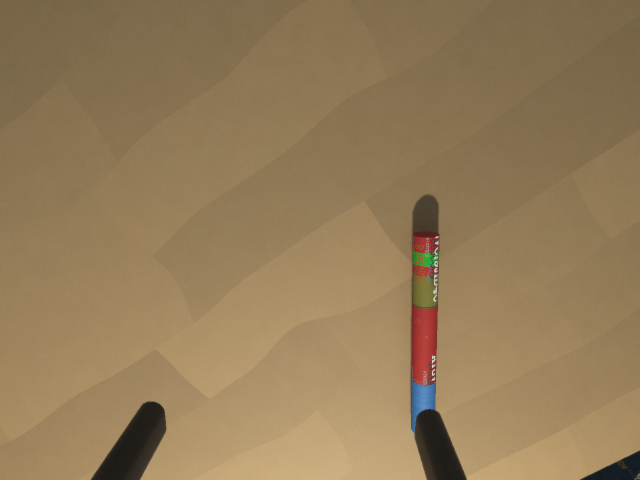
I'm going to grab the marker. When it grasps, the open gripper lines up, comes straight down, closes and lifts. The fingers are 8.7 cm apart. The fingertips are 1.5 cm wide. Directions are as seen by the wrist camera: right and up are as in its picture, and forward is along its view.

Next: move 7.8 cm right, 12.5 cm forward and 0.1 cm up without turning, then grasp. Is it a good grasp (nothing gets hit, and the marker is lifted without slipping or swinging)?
Yes

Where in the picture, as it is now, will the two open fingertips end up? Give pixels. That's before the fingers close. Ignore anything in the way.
[355, 333] and [486, 336]

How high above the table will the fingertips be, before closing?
0.5 cm

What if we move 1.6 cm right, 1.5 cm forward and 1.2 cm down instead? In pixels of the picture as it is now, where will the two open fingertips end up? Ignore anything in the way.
[222, 432] and [446, 439]

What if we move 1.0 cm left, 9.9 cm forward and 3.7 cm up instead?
[213, 283] and [358, 287]

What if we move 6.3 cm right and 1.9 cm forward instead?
[341, 396] and [559, 402]

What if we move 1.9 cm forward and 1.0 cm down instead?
[185, 420] and [402, 426]

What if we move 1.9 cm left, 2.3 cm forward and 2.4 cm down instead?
[143, 450] and [355, 456]

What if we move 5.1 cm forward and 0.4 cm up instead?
[207, 362] and [389, 367]

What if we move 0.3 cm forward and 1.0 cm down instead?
[170, 442] and [412, 449]
